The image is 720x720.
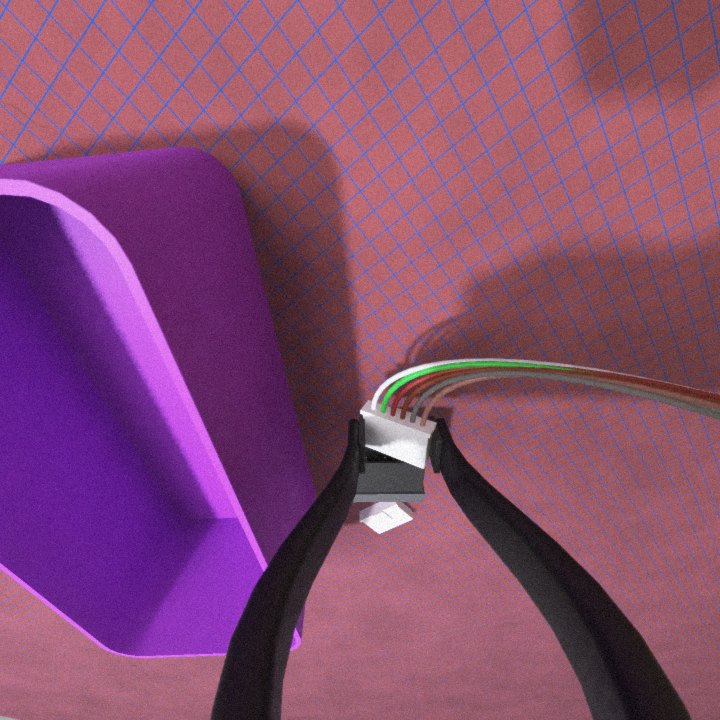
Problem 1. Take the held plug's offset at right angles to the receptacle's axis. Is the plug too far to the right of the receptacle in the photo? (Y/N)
Y
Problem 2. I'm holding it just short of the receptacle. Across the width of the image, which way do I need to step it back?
To the left.
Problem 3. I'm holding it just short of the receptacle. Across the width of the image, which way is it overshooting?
To the right.
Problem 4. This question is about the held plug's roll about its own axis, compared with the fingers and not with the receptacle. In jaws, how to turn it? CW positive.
-28.1°
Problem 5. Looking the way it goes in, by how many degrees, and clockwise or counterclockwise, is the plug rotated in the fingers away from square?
It's rotated 28.1° clockwise away from square.
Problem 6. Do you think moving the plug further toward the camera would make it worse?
Yes
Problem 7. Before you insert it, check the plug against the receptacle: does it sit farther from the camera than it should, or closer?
Closer
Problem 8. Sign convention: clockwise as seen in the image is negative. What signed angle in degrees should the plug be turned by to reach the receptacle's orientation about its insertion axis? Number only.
28.1
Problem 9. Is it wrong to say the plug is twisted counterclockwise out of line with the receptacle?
Yes
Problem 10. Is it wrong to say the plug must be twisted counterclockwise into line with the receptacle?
No
